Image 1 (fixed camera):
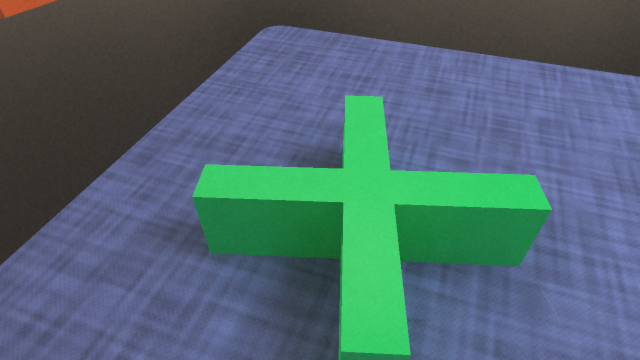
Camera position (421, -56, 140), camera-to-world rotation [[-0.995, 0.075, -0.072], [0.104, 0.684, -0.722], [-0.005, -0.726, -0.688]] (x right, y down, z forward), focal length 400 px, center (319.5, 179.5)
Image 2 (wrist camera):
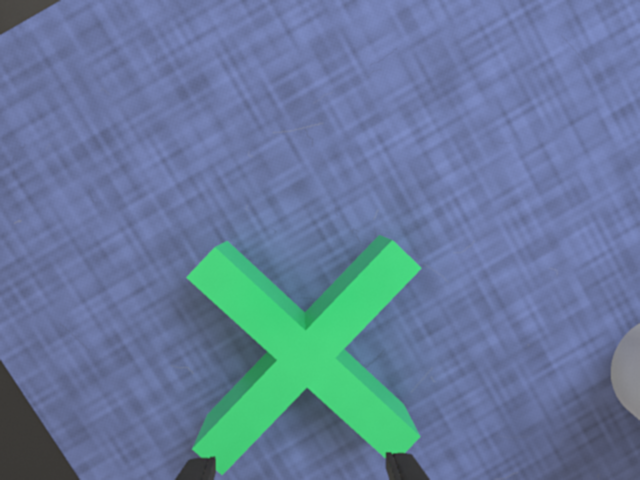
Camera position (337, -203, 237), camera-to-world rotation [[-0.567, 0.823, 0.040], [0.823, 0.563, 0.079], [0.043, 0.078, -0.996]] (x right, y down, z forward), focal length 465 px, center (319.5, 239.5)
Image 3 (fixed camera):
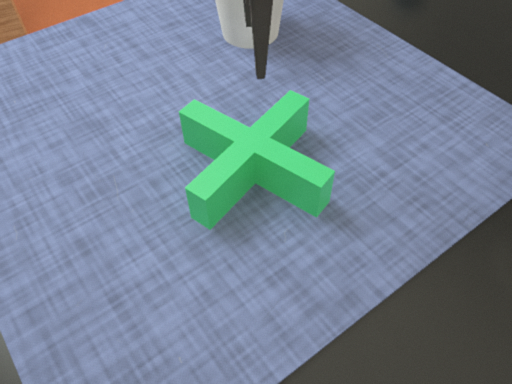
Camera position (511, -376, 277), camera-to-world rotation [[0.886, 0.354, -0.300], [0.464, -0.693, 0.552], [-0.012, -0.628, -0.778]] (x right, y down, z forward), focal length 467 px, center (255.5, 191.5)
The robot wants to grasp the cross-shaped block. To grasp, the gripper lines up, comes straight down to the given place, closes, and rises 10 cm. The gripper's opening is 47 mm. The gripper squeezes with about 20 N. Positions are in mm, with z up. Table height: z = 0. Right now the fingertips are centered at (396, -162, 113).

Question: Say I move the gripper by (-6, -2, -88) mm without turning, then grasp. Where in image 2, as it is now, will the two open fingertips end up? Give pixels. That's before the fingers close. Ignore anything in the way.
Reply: (254, 345) and (355, 343)

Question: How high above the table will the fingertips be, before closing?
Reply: 24 mm

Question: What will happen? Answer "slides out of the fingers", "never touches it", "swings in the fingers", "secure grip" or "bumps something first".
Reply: secure grip
